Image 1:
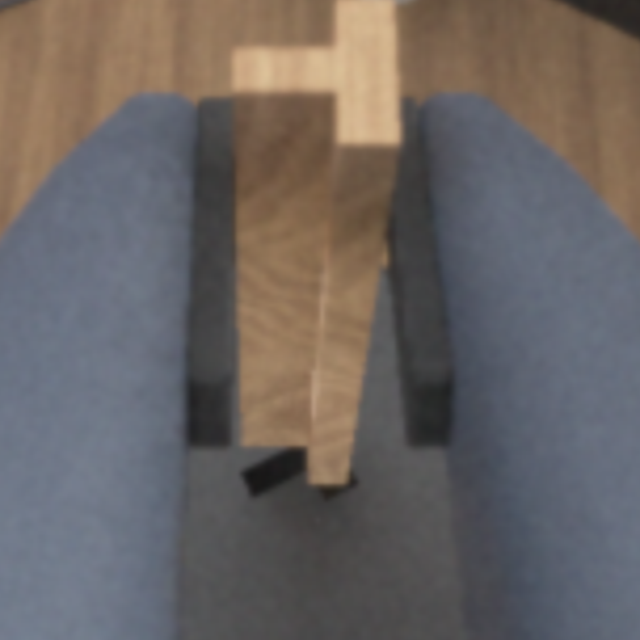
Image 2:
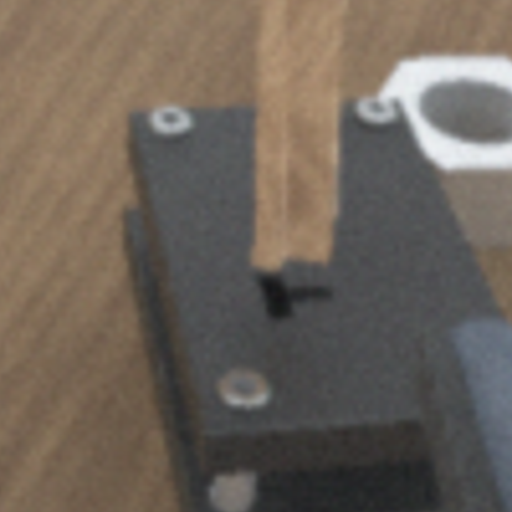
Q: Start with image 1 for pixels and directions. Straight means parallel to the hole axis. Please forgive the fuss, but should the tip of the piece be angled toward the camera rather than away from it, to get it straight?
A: Yes
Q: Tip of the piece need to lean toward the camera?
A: Yes
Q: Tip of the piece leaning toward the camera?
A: No
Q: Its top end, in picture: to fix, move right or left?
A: left
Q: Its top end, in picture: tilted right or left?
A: right
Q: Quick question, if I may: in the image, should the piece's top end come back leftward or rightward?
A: It should come back 4° leftward.
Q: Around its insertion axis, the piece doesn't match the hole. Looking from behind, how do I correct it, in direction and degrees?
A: Counter-clockwise by 26°
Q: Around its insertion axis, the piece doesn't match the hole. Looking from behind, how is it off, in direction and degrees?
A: Clockwise by 26°
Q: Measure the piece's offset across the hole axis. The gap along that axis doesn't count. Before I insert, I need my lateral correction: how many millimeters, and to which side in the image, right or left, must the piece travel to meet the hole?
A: 0.7 mm, left
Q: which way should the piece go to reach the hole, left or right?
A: left
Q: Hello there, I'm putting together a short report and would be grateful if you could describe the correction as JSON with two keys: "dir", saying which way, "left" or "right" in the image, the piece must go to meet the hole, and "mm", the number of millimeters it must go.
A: {"dir": "left", "mm": 0.7}
